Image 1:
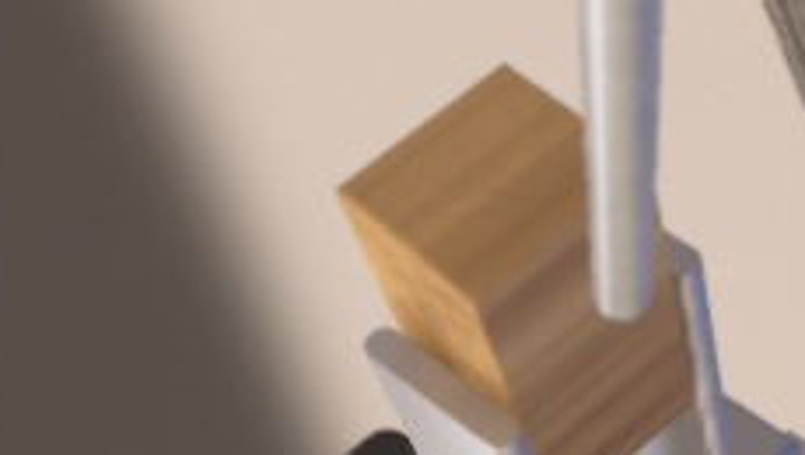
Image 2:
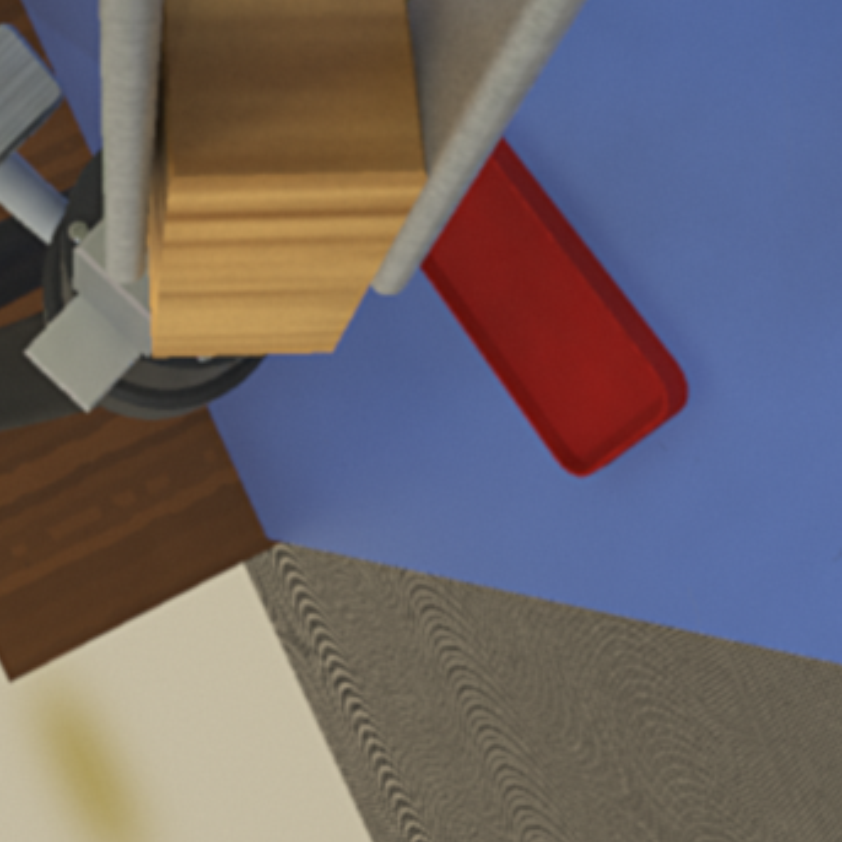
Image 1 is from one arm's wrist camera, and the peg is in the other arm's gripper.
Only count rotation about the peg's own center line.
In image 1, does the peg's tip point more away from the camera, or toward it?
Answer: toward

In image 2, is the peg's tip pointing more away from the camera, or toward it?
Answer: away

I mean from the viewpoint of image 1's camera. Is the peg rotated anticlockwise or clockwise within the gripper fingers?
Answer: clockwise

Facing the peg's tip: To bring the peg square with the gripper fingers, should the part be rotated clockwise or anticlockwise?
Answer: anticlockwise

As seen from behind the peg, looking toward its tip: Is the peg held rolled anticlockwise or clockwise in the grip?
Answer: anticlockwise

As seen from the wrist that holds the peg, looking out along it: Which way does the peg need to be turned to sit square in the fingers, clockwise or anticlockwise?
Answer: clockwise
